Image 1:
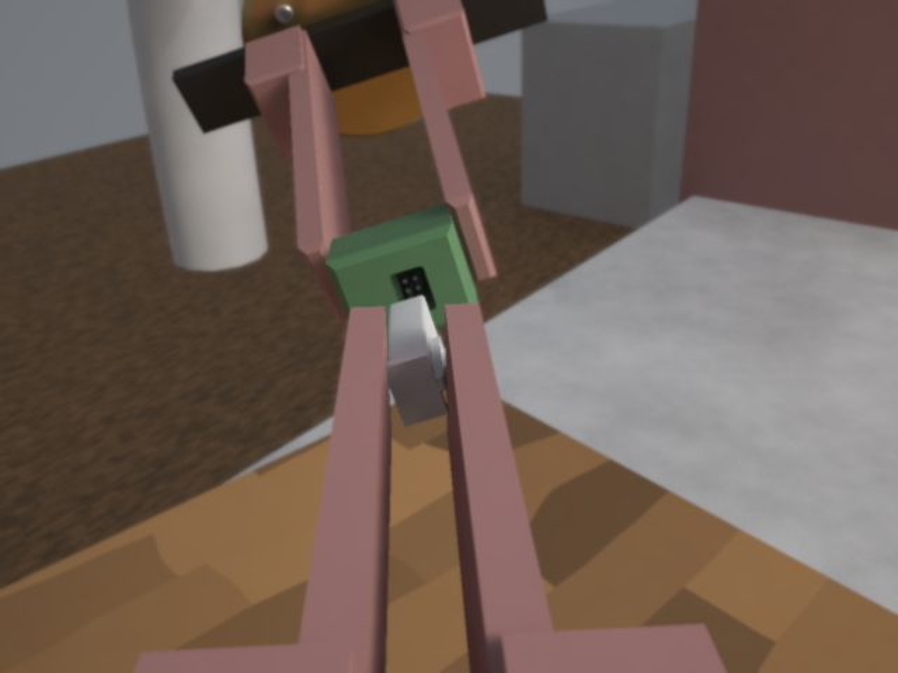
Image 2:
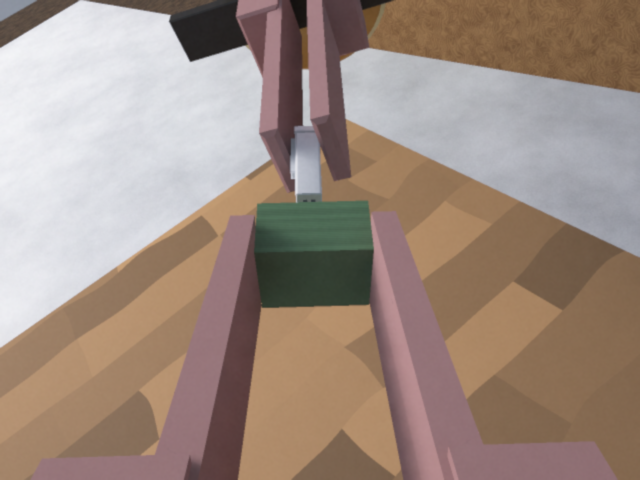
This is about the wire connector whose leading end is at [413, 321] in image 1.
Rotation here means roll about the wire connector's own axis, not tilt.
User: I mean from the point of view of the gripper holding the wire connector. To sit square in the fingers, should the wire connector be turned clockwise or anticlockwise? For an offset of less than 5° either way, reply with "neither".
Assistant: clockwise
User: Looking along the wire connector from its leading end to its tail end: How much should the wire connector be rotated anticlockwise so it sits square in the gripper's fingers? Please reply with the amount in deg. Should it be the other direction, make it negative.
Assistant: 16
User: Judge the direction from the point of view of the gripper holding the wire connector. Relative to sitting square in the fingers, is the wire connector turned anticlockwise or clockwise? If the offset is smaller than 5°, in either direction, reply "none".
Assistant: anticlockwise
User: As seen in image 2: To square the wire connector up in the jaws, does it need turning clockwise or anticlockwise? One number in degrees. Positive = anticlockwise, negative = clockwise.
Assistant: 16
